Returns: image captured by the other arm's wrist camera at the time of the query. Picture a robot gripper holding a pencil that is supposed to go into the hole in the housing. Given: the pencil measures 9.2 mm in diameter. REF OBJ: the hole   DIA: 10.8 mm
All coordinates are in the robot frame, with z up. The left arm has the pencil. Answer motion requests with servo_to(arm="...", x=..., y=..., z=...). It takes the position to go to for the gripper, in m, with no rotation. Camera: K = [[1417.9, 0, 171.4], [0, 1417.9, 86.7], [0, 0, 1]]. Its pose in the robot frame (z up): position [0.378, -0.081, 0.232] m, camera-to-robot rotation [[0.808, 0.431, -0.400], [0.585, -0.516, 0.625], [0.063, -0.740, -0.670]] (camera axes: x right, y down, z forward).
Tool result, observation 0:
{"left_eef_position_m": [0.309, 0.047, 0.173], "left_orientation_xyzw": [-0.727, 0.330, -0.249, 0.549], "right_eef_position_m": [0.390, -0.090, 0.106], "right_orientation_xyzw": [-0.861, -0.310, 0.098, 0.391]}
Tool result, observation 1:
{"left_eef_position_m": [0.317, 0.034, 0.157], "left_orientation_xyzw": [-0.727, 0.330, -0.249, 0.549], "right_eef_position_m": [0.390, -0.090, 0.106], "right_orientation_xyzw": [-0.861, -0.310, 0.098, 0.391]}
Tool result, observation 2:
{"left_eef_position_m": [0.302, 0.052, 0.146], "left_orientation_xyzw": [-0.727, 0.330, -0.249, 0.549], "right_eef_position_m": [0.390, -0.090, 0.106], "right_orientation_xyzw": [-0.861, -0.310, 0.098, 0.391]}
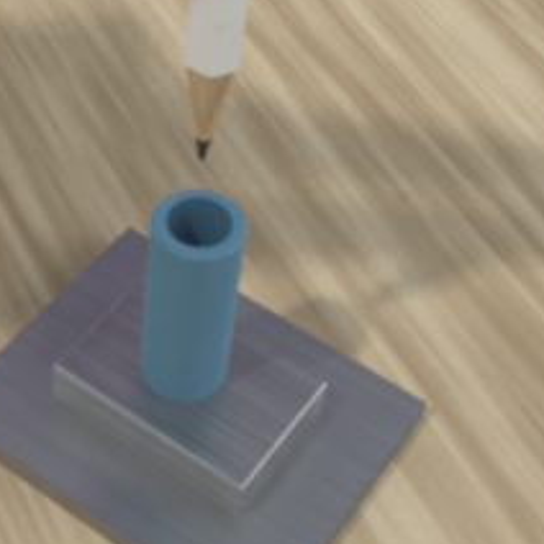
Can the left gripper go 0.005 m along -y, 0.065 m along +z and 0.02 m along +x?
servo_to(arm="left", x=0.322, y=0.047, z=0.211)
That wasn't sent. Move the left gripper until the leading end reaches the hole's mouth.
servo_to(arm="left", x=0.303, y=0.053, z=0.132)
